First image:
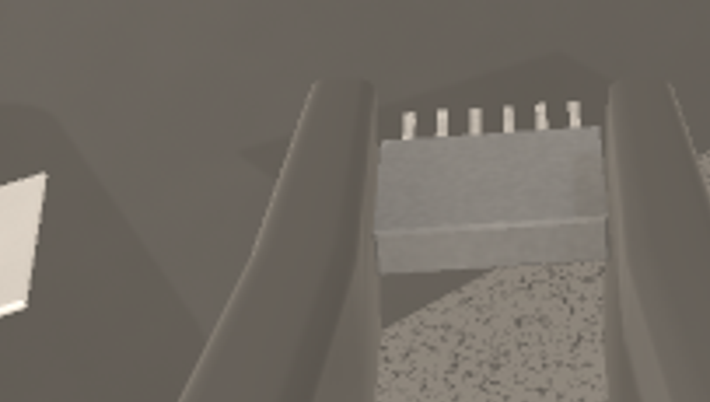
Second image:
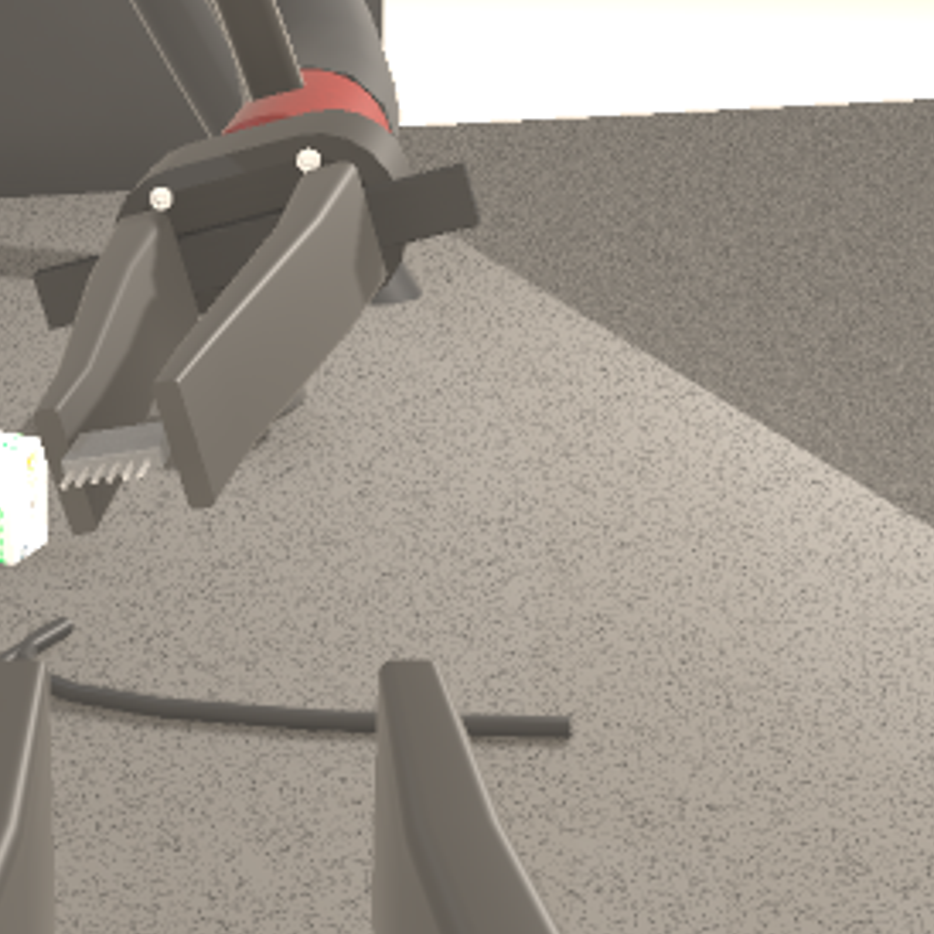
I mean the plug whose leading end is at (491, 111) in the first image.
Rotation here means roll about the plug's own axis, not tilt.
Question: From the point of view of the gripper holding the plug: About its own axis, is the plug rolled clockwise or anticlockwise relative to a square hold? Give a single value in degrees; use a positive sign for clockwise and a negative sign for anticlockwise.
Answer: -4

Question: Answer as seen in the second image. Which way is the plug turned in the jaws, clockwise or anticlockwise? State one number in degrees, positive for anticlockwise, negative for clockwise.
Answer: -4

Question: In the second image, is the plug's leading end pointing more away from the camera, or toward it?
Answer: toward
